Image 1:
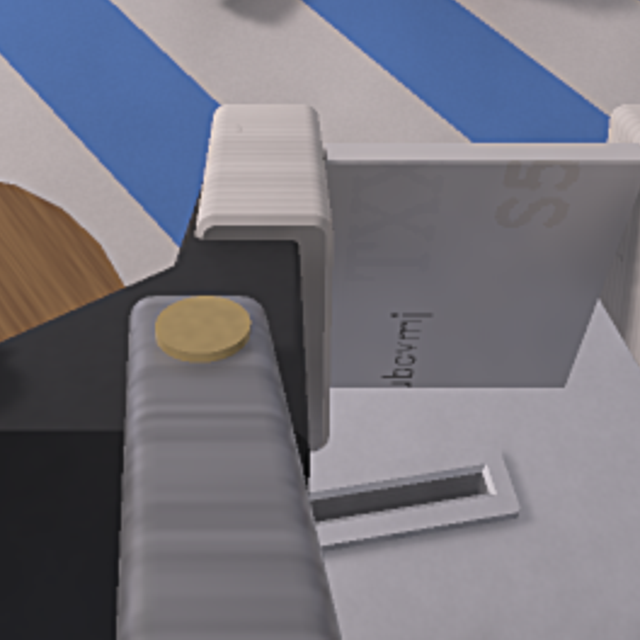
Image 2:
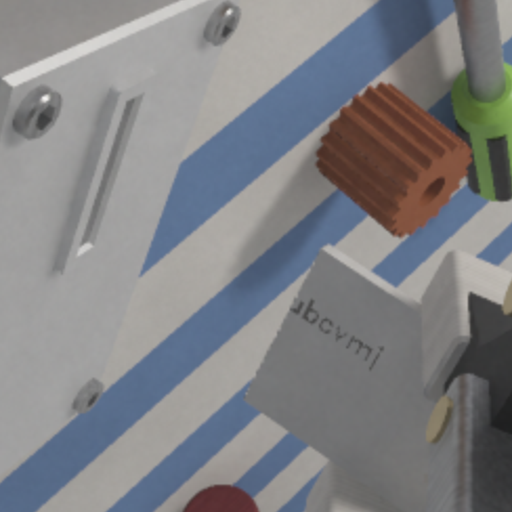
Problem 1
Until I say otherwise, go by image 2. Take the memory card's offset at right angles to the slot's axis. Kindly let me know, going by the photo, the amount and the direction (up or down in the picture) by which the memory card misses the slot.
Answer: Down, 3 mm
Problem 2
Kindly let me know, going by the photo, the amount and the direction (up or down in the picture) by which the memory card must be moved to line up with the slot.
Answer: Up, 3 mm
